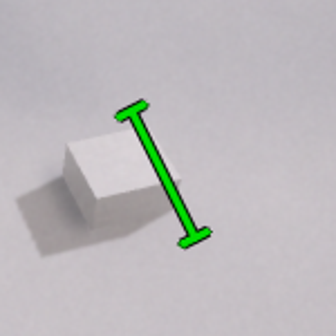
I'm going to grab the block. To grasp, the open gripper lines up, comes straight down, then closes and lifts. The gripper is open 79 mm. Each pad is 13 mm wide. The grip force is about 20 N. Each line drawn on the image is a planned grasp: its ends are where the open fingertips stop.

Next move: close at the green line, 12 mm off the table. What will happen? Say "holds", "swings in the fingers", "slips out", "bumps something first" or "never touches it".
holds
